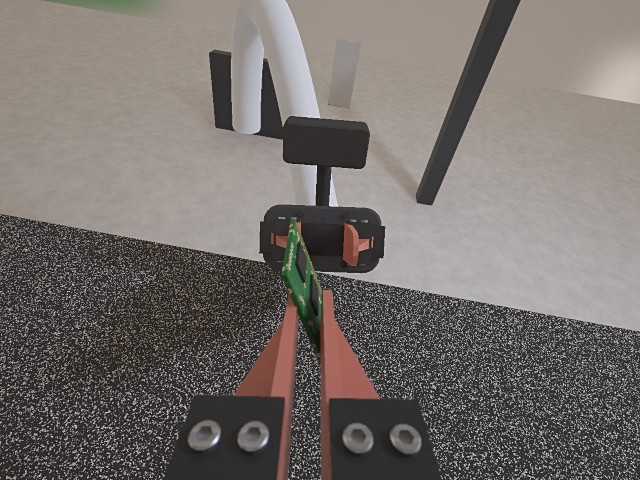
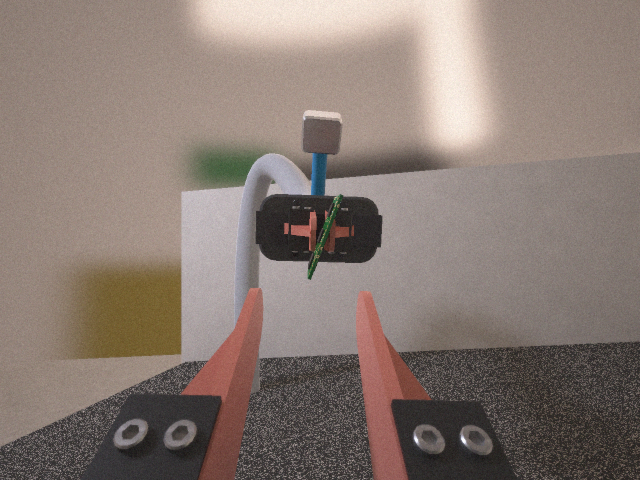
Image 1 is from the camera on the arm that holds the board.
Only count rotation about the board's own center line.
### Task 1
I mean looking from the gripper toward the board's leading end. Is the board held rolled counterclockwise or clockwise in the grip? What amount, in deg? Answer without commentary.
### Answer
Counterclockwise, 19°
